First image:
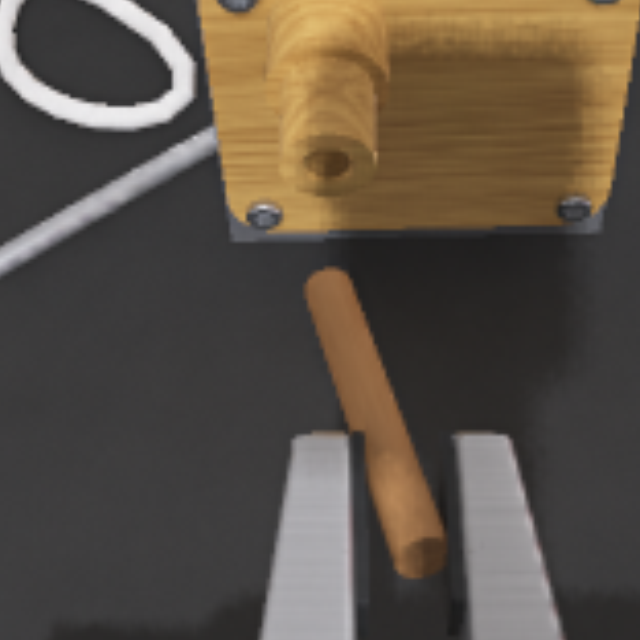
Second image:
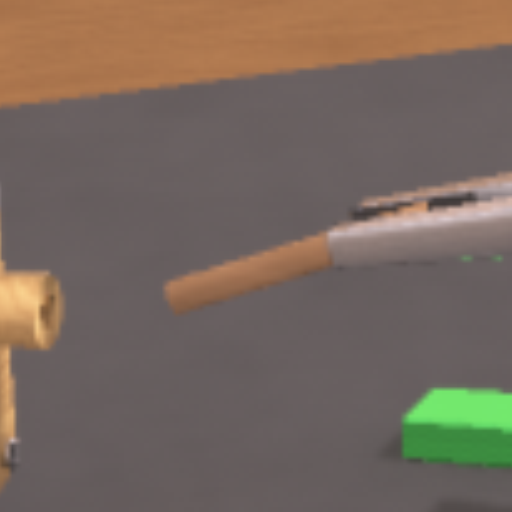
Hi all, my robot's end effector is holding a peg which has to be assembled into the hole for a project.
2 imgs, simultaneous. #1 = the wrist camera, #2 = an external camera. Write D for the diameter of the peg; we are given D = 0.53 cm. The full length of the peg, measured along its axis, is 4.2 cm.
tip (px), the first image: (327, 288)
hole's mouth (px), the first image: (327, 166)
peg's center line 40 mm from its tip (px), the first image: (417, 541)
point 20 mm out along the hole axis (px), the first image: (328, 299)
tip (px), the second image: (171, 298)
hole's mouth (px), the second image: (47, 311)
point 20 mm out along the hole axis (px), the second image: (168, 318)
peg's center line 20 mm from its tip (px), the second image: (294, 260)
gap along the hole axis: 21 mm
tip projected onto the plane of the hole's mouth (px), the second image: (46, 292)
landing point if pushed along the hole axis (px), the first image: (326, 148)
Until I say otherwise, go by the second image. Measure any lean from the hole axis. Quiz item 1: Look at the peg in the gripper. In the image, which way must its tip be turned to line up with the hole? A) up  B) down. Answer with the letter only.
A
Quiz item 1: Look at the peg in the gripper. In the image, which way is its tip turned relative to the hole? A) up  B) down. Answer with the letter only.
B
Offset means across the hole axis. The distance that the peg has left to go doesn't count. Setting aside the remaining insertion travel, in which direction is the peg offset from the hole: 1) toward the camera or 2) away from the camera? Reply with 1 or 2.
1
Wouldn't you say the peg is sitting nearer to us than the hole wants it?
Yes
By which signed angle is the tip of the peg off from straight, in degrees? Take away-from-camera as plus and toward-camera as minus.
-6°
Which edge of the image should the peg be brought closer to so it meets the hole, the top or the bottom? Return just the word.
bottom
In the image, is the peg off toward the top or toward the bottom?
Top
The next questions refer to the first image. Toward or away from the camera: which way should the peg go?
Away from the camera
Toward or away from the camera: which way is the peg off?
Toward the camera
